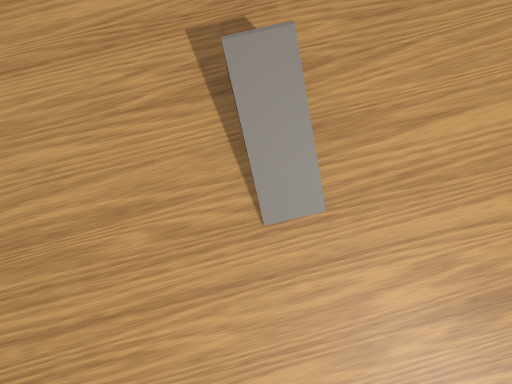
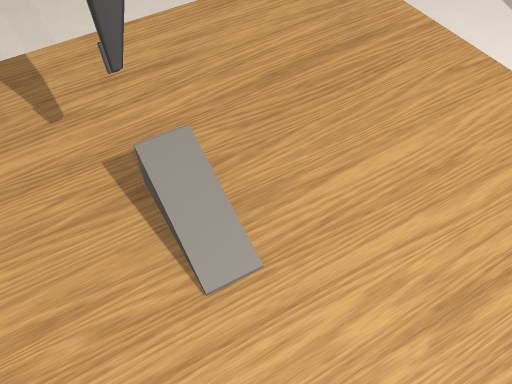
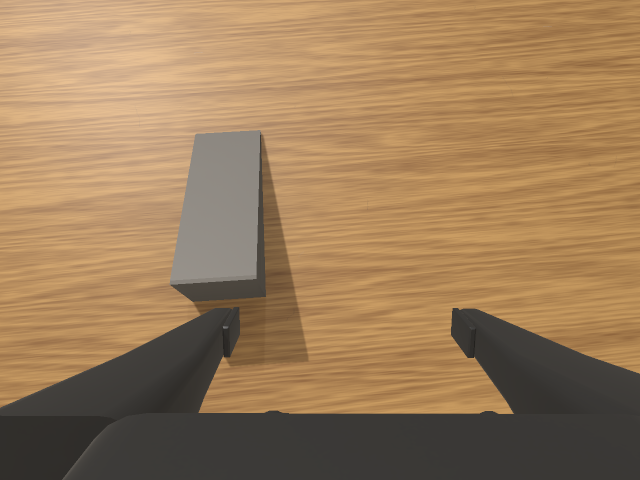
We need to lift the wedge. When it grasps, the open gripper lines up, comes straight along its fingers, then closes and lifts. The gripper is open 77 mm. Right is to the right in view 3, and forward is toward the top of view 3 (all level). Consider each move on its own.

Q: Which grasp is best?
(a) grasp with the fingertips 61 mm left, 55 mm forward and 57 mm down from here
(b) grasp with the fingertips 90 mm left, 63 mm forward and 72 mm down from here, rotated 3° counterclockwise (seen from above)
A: (a)

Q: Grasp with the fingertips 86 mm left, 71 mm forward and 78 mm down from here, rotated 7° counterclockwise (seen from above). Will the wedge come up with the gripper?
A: No.

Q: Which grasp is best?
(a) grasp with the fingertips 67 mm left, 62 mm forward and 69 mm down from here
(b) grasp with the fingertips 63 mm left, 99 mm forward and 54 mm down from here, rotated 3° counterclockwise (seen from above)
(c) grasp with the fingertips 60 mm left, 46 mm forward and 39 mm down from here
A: (a)

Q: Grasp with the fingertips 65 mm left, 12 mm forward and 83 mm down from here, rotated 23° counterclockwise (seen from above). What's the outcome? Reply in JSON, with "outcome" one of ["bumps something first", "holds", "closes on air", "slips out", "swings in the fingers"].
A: {"outcome": "bumps something first"}

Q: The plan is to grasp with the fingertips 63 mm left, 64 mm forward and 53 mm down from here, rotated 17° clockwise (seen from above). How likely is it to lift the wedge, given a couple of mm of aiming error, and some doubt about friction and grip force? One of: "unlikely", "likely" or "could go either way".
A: could go either way

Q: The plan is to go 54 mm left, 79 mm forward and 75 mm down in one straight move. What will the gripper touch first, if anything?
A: The wedge
